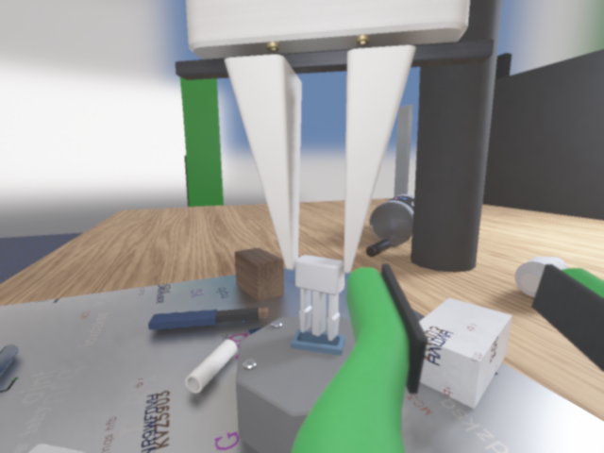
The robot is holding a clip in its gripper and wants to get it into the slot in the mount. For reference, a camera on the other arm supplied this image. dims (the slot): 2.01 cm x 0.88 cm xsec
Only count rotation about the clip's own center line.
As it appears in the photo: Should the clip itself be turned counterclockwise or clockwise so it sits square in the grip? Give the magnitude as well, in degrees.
Counterclockwise, 19°
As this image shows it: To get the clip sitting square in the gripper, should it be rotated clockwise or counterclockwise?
Counterclockwise
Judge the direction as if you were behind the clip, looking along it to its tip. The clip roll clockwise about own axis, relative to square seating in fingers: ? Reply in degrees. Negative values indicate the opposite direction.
19
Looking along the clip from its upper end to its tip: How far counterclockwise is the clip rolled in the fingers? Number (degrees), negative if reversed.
-19
